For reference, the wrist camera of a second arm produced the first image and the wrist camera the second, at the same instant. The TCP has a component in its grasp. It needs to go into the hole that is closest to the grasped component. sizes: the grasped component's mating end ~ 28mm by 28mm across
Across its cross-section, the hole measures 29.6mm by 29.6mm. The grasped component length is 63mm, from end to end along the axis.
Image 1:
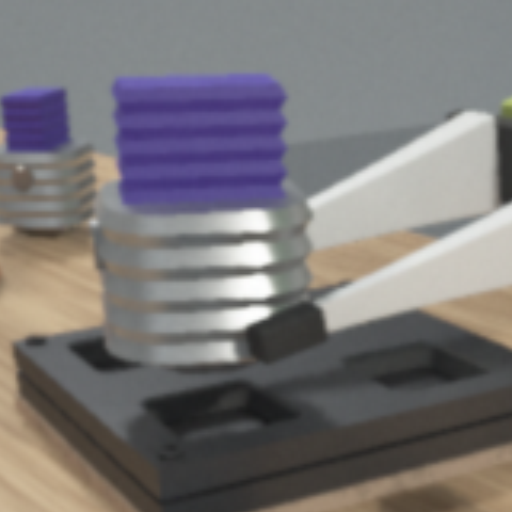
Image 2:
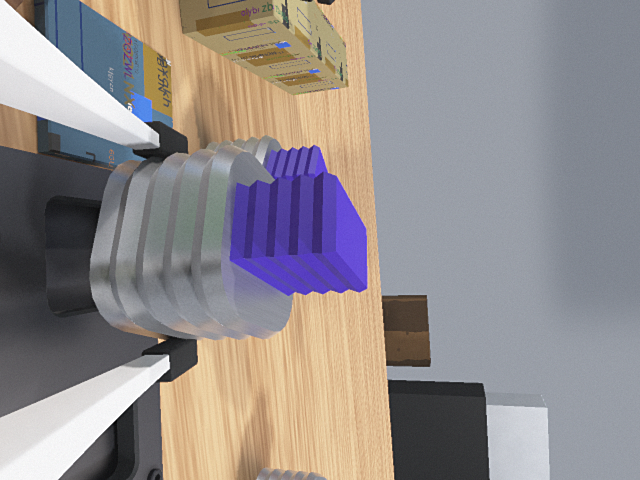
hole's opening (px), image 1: [219, 408]
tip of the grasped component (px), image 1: [207, 363]
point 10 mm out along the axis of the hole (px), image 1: [217, 368]
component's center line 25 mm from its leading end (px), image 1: [203, 258]
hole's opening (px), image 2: [94, 255]
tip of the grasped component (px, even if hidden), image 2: [133, 256]
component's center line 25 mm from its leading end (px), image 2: [213, 249]
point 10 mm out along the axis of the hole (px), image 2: [124, 253]
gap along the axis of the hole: 11.4 mm
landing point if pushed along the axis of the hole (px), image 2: [99, 258]
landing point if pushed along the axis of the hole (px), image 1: [209, 408]

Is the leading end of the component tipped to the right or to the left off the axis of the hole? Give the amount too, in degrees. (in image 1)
1° left

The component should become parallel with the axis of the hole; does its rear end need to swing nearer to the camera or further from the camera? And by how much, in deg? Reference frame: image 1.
1° further

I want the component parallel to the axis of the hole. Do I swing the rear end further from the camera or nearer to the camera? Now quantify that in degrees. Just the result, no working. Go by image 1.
1° further

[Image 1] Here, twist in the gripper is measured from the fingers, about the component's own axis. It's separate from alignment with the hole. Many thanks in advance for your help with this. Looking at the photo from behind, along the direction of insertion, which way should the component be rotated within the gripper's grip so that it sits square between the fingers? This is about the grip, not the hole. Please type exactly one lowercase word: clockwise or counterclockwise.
counterclockwise

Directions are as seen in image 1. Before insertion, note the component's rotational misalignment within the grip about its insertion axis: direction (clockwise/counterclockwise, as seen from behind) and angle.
Clockwise, 19°

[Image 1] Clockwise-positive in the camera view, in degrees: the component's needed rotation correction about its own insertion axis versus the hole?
-19°

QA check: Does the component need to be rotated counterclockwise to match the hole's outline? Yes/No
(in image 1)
Yes
